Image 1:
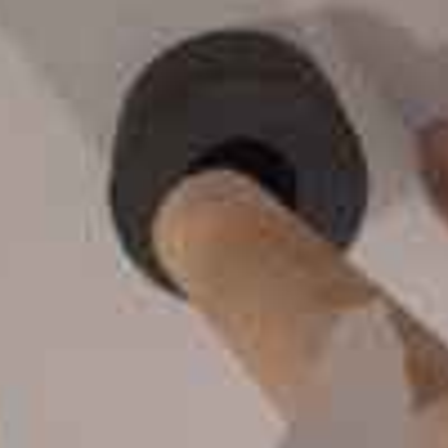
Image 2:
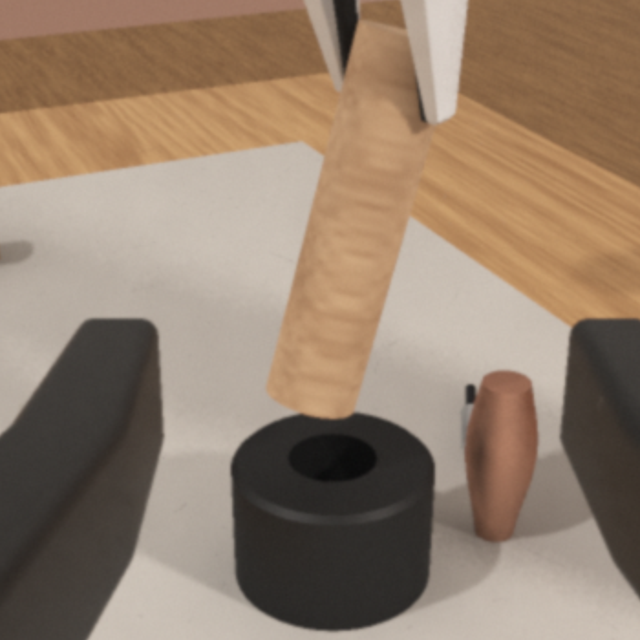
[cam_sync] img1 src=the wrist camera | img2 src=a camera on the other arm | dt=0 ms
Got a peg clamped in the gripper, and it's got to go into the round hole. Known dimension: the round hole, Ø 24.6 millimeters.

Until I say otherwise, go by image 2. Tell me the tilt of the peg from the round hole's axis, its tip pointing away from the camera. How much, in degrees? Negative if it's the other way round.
-8

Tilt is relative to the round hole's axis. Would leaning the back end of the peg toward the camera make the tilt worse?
No

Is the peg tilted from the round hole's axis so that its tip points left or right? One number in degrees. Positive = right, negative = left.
-14

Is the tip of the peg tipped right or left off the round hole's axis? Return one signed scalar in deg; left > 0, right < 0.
+14

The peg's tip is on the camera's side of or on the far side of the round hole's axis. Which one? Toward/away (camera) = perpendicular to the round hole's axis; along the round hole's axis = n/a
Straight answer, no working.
Camera's side

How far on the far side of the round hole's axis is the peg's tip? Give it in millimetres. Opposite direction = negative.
-2

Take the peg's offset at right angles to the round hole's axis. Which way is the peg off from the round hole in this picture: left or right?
left

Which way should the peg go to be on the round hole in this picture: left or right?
right

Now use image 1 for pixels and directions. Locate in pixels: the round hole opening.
[241, 191]

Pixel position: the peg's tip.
[214, 230]

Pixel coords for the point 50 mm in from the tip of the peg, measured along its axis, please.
[313, 331]

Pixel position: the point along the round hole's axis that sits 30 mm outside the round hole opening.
[250, 248]

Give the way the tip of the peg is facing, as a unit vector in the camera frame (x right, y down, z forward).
[-0.45, -0.38, 0.80]

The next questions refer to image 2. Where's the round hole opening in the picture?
[332, 457]

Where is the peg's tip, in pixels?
[310, 397]

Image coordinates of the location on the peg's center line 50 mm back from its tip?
[358, 218]

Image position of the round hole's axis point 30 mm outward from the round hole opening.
[333, 361]

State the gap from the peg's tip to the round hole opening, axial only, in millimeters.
20 mm

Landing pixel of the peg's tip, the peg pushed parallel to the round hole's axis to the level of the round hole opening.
[310, 461]

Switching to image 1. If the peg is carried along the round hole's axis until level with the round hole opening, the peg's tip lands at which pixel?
[210, 193]

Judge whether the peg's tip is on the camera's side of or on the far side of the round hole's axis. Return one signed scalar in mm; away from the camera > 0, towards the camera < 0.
-1
